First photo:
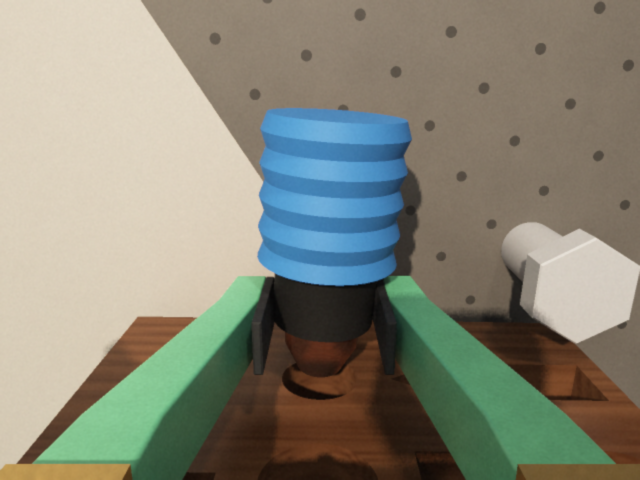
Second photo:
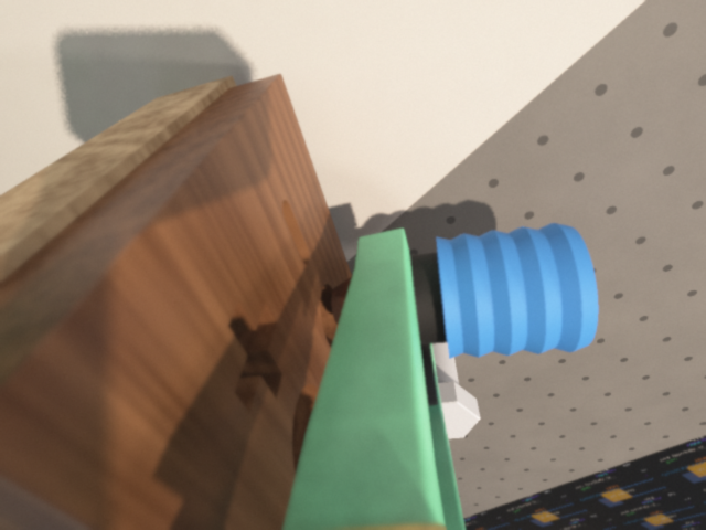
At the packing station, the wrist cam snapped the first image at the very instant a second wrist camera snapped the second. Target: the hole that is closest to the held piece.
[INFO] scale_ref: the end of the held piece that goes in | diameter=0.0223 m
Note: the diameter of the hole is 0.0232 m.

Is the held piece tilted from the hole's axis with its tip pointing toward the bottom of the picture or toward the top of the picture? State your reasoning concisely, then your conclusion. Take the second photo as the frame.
Tip at (336, 306)
50 mm back along its center line: (484, 293)
If it were straight, that would be at (483, 283)
The difference has a component of 9.9 px toward the bottom of the picture
At about 3.1 px/mm, that's 9.9 / 3.1 = 3.2 mm
Its tail end leans asin(3.2 / 50) = 4° that way, so its tip points toward the top of the picture
Final answer: up
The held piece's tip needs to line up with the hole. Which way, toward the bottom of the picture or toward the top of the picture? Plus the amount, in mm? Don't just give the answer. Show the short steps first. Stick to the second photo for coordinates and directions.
Tip at (336, 306), hole at (331, 317)
Gap along the axis ≈ 1.5 mm
Pushed straight in, it lands at (333, 306)
Its miss has a component of 10.2 px toward the top of the picture
Scale that way ≈ 2.89 px/mm
Offset = 10.2 / 2.89 = 3.5 mm
Final answer: down, 3.5 mm
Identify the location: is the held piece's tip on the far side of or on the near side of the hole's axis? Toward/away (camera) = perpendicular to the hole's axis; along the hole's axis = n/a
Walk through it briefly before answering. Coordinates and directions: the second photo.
The second photo: tip at (336, 306), hole at (331, 317)
The first photo: tip at (319, 365), hole at (319, 377)
Let g be the gap along the axis, d the offset away from the second photo's camera, and s the offset downward in the second photo
s ≈ -3.5 mm
In the second photo it looks 2.3 mm out along the axis: 0.96 g + 0.28 d = 2.3
In the first photo it looks -0.3 mm across the axis (right is positive): 0.68 d + 0.73 s = -0.3
Solving: g = 1.4 mm, d = 3.3 mm
Final answer: far side
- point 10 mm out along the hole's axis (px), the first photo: (320, 348)
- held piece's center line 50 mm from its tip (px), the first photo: (330, 212)
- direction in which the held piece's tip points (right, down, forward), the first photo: [-0.07, 0.94, 0.33]
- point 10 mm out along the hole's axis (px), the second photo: (359, 312)
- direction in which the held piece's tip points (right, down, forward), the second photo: [-0.97, 0.11, 0.22]
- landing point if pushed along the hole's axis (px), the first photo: (319, 369)
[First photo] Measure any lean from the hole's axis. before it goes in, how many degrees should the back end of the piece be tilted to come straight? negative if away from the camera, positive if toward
-2°
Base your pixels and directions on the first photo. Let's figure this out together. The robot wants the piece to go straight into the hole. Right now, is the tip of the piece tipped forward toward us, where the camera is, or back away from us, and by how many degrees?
Back away from us, 2 degrees.
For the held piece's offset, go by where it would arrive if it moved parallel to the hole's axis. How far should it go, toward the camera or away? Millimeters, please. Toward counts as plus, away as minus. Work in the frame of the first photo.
+4.9 mm
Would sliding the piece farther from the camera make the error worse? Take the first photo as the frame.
Yes
